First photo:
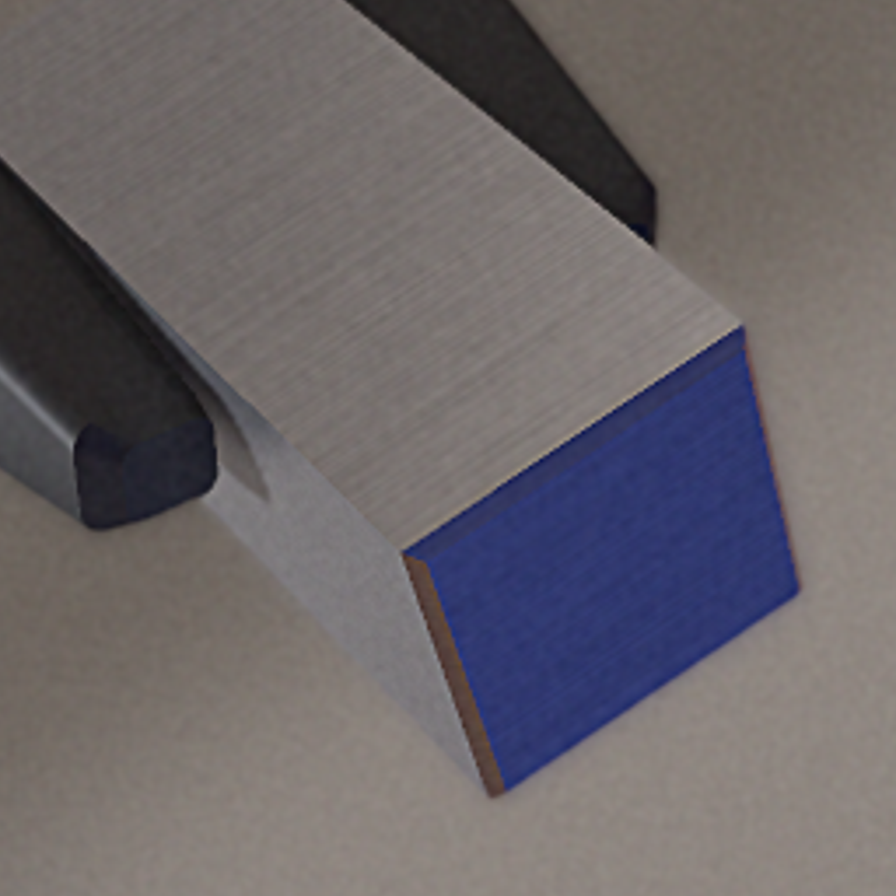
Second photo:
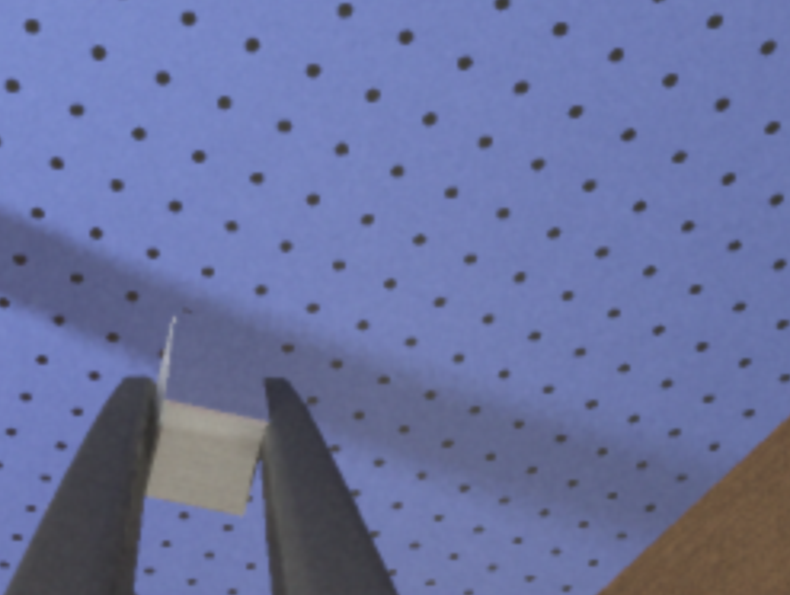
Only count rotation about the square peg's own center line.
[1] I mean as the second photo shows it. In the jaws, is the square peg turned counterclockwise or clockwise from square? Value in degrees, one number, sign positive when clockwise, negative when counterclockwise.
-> 12.8
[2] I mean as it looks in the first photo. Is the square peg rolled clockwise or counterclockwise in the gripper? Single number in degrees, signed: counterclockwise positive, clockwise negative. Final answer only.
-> 12.8
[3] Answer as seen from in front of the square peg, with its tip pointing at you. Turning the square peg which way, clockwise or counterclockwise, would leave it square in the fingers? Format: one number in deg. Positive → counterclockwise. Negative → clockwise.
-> -12.8
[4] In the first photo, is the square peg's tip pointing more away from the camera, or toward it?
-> Toward
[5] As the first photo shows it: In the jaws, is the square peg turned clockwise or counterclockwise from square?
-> Counterclockwise
